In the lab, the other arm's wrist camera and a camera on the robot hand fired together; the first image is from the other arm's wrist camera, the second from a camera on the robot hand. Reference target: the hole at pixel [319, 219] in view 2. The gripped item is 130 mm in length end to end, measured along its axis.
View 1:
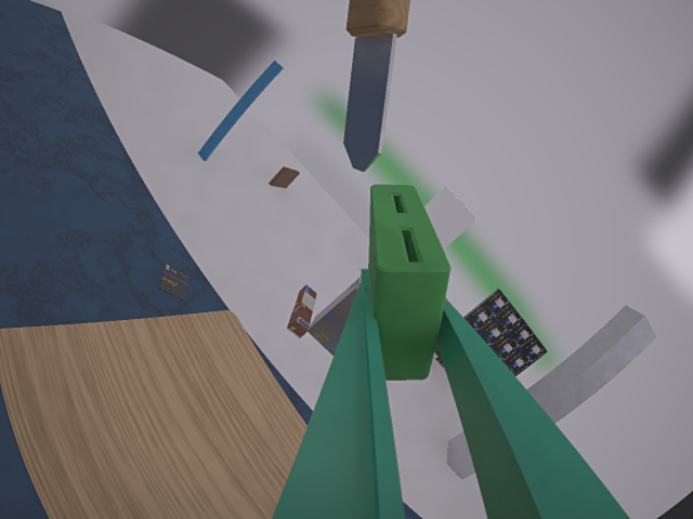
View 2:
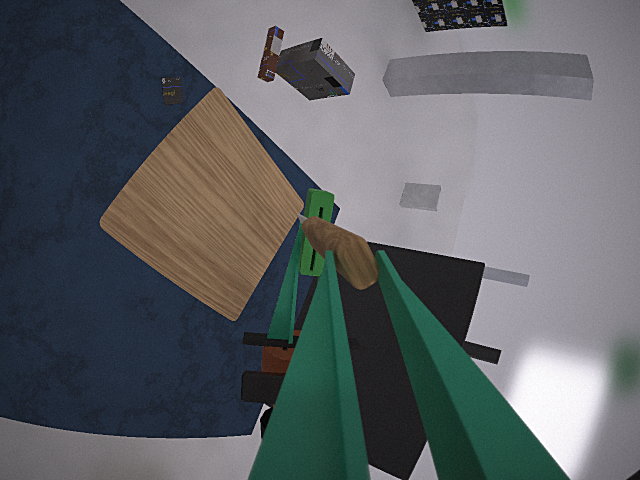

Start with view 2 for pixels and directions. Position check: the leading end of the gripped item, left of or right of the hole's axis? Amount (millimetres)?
15.3 mm left
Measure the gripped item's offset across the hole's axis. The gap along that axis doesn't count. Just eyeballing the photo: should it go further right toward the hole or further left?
It should go further right.
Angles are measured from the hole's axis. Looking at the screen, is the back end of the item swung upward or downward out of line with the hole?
upward
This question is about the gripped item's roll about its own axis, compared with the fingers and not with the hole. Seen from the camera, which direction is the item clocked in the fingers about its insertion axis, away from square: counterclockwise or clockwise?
counterclockwise
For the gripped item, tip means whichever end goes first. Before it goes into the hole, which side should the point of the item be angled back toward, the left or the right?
It should be angled back toward the right.
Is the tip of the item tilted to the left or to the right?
The tip is tilted to the left.
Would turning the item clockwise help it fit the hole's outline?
Yes.
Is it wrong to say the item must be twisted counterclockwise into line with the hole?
Yes
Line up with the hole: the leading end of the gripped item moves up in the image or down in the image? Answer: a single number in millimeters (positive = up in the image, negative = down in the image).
1.0
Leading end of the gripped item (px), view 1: (358, 170)
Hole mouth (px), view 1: (398, 202)
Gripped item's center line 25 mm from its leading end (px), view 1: (367, 99)
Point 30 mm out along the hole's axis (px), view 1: (402, 121)
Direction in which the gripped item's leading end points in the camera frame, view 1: [-0.10, 0.89, 0.45]
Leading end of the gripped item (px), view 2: (302, 223)
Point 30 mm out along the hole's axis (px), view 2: (324, 225)
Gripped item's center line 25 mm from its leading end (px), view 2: (308, 228)
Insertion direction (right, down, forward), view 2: [-0.12, -0.21, 0.97]
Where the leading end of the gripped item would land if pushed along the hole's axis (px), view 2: (301, 221)
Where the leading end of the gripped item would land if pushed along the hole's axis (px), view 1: (358, 204)
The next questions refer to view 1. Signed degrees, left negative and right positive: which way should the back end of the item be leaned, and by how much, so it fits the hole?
-6.0°
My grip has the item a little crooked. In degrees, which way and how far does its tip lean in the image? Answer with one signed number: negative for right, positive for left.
6.0°
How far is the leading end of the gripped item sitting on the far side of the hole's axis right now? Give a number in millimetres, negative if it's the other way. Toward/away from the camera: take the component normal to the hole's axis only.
-4.3
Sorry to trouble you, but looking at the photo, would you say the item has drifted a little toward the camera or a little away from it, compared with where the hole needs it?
toward
